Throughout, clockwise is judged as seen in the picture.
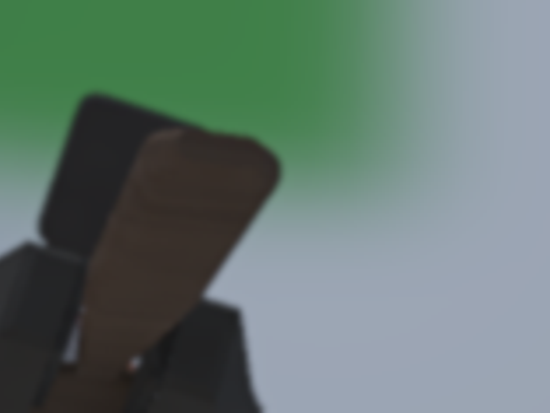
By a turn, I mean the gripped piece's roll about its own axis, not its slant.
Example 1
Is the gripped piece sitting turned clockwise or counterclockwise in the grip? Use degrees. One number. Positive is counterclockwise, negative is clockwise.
+12
